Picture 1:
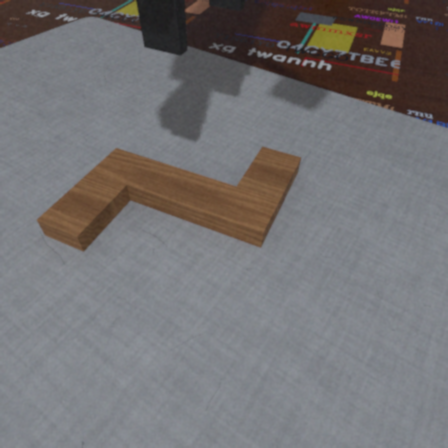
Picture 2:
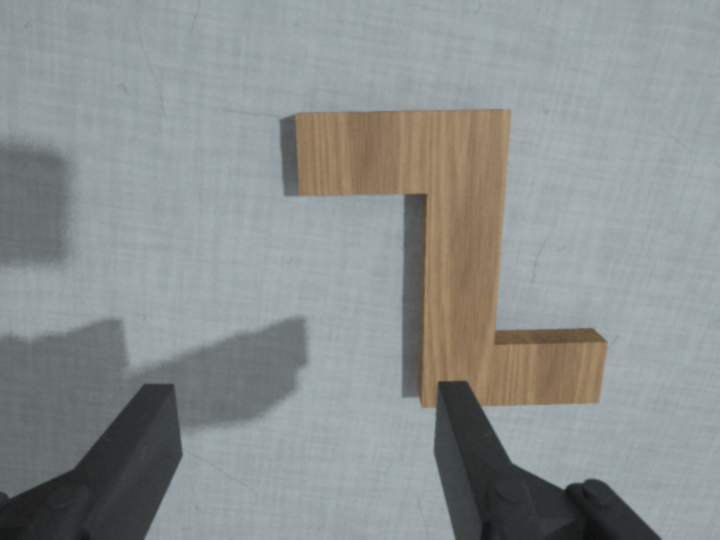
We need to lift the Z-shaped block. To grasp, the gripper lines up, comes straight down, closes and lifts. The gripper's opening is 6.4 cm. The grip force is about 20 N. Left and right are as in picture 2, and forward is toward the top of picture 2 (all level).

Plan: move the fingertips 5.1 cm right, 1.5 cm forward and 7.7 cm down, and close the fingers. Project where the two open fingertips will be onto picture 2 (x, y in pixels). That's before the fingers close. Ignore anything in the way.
[371, 265] and [537, 264]

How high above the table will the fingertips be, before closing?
0.9 cm

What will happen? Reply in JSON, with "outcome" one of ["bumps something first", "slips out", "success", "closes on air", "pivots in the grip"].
{"outcome": "success"}
